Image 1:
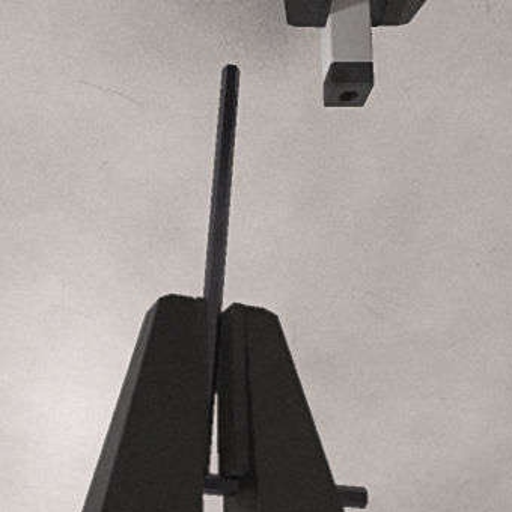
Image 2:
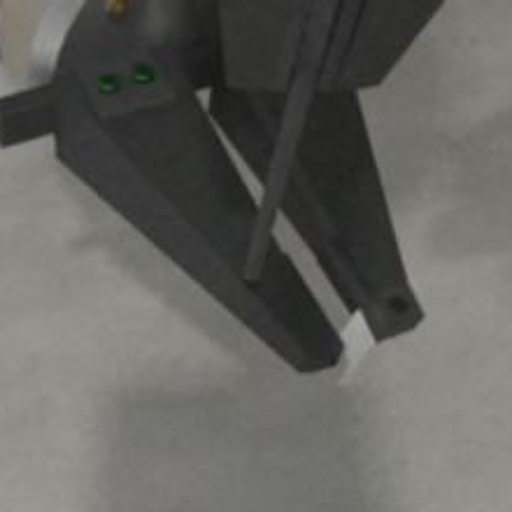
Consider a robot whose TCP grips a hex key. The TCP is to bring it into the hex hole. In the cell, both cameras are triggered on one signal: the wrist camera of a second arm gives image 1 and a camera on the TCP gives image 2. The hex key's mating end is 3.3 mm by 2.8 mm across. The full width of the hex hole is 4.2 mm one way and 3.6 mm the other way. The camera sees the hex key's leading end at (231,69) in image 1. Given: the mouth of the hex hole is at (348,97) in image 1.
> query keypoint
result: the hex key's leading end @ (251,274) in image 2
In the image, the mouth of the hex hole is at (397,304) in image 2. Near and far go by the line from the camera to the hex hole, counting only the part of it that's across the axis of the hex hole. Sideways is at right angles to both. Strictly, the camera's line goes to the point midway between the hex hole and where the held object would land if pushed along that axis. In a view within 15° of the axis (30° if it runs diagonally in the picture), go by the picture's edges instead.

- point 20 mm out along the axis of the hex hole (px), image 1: (352,191)
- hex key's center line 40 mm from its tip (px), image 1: (214,281)
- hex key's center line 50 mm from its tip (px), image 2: (311,50)
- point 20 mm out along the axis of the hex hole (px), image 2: (448,240)
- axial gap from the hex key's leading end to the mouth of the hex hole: 3.0 mm
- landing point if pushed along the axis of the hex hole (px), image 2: (247,283)
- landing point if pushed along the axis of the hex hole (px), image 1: (230,53)
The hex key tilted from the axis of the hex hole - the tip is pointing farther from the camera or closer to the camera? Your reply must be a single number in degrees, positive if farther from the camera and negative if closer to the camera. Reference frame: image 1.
4
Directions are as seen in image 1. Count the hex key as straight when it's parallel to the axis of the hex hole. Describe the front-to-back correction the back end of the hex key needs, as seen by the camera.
Leaning away from the camera
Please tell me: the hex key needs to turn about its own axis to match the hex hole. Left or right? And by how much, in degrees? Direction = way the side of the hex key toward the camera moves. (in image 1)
Can't tell exactly from this view: somewhere between 11° left and 21° right. A closer look or another angle would help.
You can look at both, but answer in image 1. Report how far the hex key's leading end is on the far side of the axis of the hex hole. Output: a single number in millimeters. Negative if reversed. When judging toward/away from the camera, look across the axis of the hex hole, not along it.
-17.4
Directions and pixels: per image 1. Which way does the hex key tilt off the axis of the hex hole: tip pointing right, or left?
right
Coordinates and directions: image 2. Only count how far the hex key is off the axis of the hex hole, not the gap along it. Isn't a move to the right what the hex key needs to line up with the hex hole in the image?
Yes
